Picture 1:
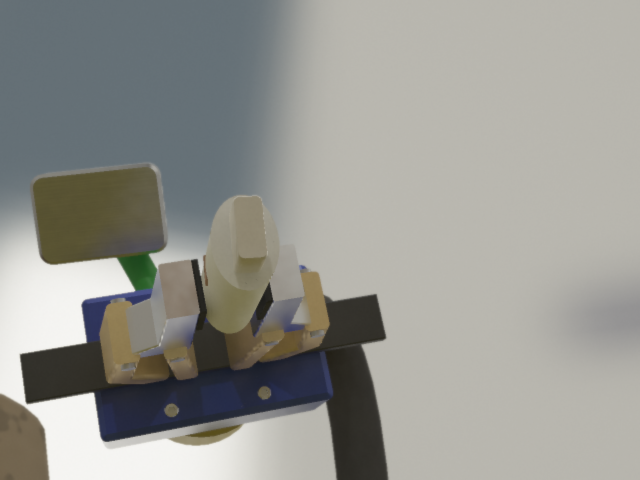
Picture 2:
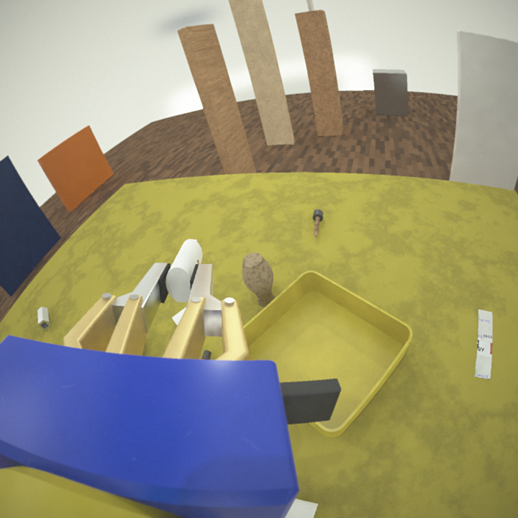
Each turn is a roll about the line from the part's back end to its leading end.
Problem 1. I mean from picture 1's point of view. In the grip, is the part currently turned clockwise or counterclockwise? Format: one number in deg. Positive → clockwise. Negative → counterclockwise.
+5.1

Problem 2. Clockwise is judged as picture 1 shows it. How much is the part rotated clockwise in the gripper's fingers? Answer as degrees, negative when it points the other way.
+5.1

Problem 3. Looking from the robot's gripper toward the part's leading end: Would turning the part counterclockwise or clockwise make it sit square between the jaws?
clockwise

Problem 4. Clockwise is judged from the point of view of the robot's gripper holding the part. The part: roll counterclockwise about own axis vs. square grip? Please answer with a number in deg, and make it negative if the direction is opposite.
+5.1
